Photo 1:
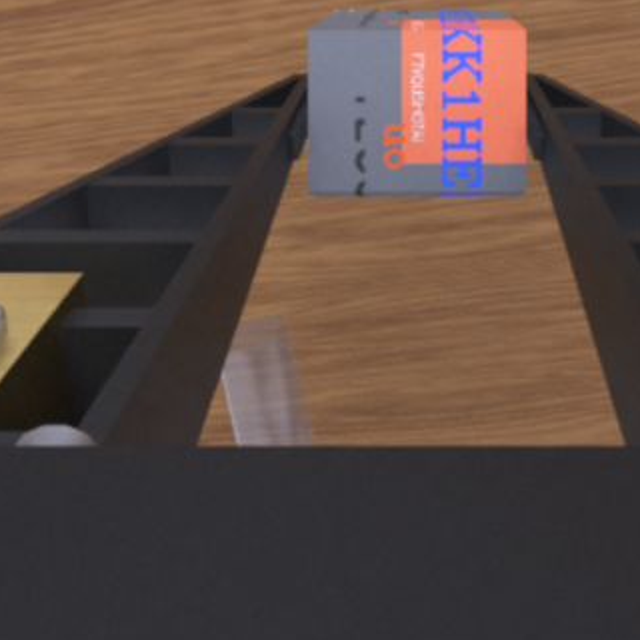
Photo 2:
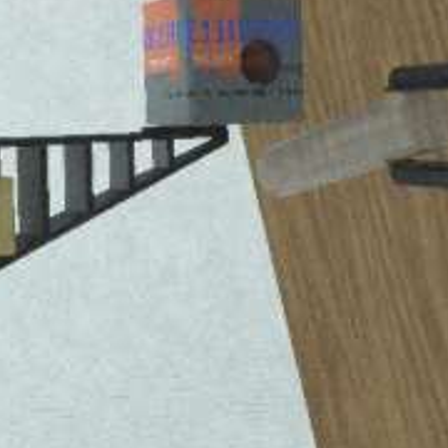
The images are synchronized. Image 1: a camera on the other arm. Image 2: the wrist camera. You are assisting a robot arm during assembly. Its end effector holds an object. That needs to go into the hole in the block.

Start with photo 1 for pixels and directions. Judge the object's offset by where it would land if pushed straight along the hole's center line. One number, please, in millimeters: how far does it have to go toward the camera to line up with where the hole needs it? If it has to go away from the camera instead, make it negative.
-9.1 mm
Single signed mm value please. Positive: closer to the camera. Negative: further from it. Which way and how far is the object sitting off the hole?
9.1
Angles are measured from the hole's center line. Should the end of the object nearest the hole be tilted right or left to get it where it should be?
right
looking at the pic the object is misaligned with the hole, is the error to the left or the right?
to the left
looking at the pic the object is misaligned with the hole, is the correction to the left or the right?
to the right
